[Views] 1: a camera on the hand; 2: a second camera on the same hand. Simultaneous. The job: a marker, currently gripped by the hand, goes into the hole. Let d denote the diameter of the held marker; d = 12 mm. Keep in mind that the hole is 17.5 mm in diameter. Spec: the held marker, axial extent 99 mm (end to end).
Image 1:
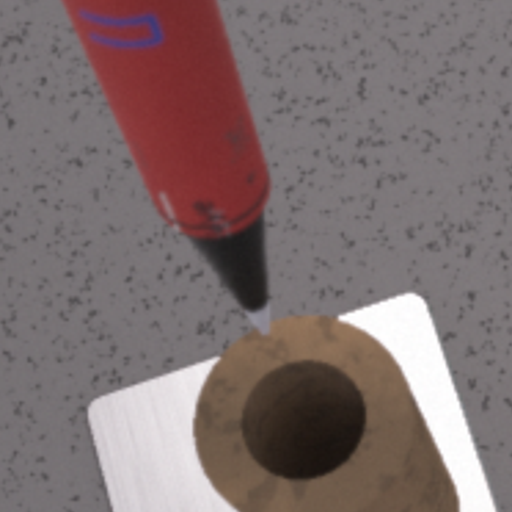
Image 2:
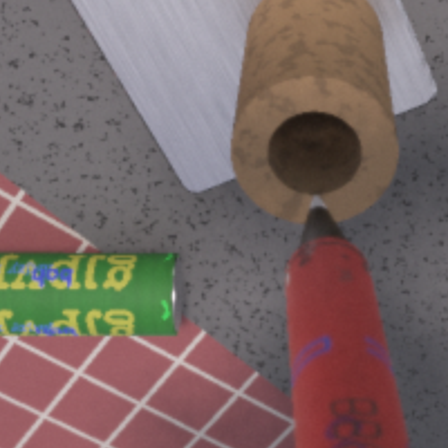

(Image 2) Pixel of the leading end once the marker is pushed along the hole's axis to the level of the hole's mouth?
(316, 135)
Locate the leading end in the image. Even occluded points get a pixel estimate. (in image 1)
(265, 330)
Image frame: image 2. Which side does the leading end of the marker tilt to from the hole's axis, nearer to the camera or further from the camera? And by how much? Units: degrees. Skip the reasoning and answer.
8° further
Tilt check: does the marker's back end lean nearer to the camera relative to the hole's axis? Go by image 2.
yes
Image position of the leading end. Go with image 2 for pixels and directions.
(316, 199)
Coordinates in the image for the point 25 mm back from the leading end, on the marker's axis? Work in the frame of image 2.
(326, 267)
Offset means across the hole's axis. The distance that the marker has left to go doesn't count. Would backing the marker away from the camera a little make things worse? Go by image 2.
No
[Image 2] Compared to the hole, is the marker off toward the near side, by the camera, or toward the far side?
Toward the near side, 3.8 mm.
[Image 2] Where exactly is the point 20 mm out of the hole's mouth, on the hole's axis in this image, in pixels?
(314, 211)
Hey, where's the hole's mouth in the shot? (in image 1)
(303, 419)
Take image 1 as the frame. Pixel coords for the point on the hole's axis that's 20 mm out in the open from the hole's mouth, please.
(263, 365)
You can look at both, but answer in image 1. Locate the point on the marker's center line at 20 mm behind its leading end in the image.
(228, 232)
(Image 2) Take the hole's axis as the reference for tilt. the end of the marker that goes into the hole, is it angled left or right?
left
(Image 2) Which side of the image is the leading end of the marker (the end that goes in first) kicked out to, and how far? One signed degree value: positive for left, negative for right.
3°
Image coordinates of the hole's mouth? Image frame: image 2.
(314, 154)
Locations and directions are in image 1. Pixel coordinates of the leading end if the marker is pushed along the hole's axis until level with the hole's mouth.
(309, 394)
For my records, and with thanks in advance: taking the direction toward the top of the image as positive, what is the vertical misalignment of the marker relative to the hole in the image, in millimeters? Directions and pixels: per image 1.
+3.7 mm
